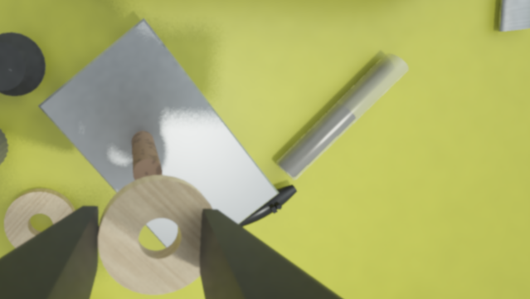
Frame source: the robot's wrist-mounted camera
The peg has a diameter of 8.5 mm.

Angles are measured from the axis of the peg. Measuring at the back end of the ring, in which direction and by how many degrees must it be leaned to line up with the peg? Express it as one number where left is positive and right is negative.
+4.7°
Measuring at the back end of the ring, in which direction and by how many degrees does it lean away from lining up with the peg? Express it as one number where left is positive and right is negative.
-4.7°
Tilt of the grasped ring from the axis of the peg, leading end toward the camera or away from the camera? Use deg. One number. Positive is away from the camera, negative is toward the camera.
1.5
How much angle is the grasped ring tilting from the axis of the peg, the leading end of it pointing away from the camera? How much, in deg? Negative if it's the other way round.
1.5
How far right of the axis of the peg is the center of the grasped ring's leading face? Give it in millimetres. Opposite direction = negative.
0.0
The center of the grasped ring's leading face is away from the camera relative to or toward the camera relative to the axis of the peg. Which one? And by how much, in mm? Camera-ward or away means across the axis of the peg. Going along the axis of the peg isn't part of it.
11.8 mm away
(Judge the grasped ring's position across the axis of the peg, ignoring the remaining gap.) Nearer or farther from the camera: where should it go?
nearer
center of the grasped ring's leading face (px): (157, 231)
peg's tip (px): (147, 173)
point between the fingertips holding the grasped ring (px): (149, 237)
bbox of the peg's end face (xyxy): [132, 159, 162, 187]
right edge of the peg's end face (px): (162, 170)
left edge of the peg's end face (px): (133, 175)
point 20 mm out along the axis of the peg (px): (152, 201)
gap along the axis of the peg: 11.9 mm
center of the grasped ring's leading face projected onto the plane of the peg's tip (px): (154, 211)
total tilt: 5.0°
